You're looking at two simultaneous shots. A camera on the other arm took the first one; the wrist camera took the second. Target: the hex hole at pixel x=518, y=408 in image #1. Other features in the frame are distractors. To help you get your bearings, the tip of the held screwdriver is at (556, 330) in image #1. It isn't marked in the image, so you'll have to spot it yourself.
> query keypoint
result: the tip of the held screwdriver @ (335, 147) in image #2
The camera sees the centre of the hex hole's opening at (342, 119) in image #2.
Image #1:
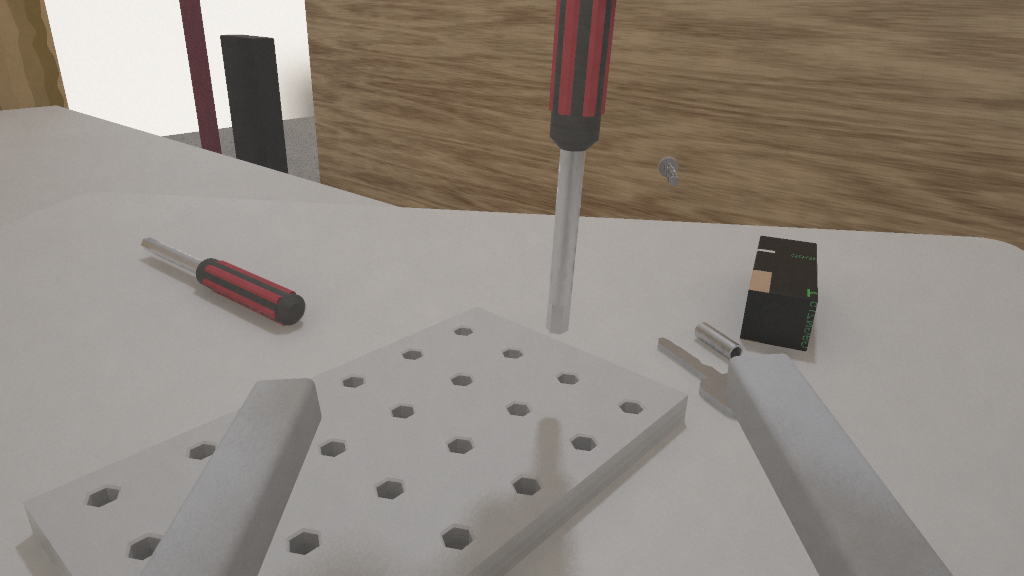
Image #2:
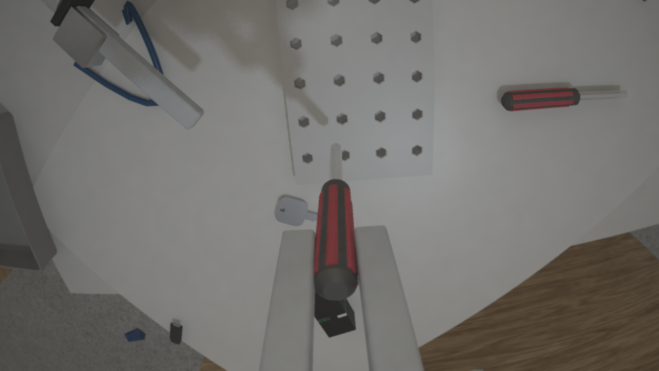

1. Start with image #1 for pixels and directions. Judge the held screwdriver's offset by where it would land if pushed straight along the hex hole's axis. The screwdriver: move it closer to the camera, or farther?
Closer
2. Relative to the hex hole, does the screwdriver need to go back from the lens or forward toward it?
Forward toward the lens, 5 mm.
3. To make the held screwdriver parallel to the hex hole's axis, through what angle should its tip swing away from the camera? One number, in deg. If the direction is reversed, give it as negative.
-1
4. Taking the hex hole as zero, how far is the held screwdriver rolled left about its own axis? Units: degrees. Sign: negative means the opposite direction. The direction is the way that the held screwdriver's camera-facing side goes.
1
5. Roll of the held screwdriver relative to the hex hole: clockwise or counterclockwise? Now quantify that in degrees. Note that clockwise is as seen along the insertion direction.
Clockwise, 1°
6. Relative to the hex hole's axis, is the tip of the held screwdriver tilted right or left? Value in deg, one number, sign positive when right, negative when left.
-1
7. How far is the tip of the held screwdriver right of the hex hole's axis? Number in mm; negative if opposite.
11
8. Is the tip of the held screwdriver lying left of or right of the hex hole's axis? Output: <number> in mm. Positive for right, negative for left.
11
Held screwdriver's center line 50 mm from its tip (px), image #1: (571, 171)
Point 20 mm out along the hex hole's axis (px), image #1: (520, 353)
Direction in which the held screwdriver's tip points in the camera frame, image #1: [-0.05, 0.91, 0.42]
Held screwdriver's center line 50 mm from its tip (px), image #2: (335, 183)
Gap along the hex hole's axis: 26 mm
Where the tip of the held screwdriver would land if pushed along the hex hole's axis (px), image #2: (334, 134)
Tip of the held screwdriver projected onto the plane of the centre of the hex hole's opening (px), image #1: (552, 402)
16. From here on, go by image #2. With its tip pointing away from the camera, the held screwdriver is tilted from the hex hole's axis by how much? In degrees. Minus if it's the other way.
0
